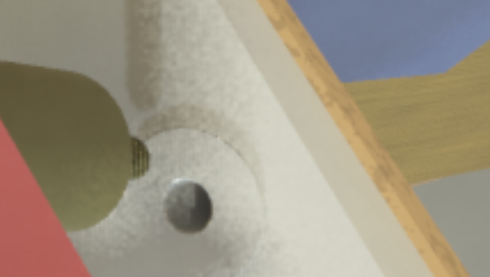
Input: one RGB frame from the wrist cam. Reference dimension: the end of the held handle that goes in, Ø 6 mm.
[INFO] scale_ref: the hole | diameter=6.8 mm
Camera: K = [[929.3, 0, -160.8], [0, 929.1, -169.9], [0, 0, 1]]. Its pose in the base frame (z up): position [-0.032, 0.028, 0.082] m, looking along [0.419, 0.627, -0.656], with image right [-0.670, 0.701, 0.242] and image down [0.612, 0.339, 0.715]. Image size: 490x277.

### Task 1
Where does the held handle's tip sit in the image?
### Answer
(132, 158)
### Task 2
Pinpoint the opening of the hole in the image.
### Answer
(187, 205)
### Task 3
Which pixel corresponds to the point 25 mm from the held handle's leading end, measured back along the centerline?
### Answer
(34, 145)
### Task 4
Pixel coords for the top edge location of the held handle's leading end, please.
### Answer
(133, 137)
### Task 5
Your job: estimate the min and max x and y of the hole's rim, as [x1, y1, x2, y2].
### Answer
[164, 179, 210, 232]
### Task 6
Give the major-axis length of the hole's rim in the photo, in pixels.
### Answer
53 px
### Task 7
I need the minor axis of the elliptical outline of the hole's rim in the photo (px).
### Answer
45 px
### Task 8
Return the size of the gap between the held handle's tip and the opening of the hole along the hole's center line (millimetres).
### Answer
2.5 mm
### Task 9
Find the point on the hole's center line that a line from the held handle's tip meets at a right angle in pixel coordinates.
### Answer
(178, 204)
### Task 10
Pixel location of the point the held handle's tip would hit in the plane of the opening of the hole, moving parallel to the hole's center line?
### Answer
(140, 160)
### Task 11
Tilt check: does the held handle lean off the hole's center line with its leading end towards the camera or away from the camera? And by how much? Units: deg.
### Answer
away, 1°
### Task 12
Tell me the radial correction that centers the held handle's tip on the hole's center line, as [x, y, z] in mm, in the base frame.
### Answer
[-3.3, 0.0, 8.3]
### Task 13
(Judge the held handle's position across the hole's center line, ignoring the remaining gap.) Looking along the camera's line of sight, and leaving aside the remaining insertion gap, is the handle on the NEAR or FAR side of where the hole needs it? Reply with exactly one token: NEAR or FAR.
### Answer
FAR
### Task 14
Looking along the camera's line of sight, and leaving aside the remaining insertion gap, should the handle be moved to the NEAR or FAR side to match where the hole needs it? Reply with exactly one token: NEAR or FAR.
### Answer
NEAR
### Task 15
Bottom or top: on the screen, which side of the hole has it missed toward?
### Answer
top
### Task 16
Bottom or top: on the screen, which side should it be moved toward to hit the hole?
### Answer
bottom
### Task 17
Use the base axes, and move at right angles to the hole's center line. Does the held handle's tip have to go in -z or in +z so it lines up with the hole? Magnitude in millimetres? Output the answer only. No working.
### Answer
+z, 8.3 mm
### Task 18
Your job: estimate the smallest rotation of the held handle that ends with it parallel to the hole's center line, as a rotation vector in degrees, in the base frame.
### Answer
[3, 0, -1]
